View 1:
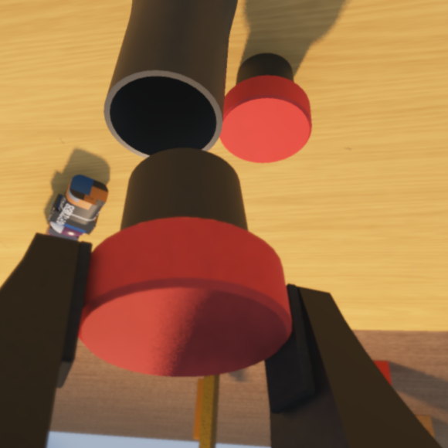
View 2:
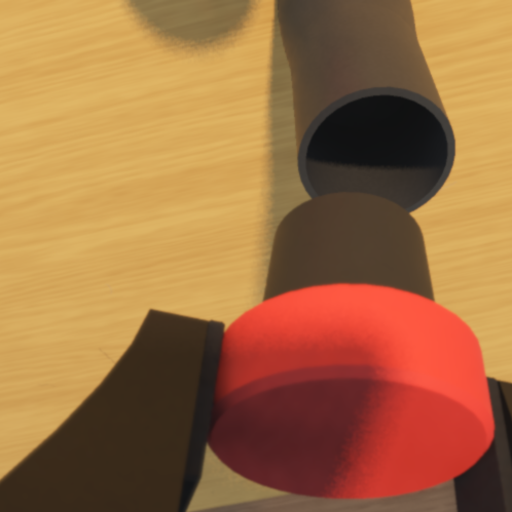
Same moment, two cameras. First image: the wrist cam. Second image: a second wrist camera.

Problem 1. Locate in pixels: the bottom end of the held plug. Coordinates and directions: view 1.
(184, 190)
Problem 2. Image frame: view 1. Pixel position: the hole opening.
(163, 121)
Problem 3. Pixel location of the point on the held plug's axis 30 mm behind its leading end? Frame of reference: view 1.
(183, 318)
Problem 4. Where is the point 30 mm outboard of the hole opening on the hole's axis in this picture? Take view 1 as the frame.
(144, 222)
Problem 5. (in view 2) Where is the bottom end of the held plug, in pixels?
(348, 249)
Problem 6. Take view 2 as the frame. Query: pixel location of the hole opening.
(377, 161)
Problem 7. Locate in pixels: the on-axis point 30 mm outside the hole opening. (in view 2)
(403, 277)
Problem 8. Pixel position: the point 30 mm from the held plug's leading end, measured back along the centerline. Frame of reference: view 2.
(348, 420)
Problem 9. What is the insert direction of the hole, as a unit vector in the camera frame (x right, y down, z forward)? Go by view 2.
[-0.10, -0.74, 0.67]
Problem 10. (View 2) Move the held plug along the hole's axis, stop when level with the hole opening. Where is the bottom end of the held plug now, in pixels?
(337, 168)
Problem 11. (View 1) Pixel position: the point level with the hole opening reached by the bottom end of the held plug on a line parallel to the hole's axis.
(193, 119)
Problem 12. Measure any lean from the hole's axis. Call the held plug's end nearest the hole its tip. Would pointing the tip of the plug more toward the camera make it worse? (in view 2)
Yes
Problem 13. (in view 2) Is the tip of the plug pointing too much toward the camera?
Yes
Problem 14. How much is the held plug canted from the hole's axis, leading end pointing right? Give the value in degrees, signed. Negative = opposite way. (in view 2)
6
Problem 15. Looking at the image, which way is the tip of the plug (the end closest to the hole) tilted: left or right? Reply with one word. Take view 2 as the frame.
right
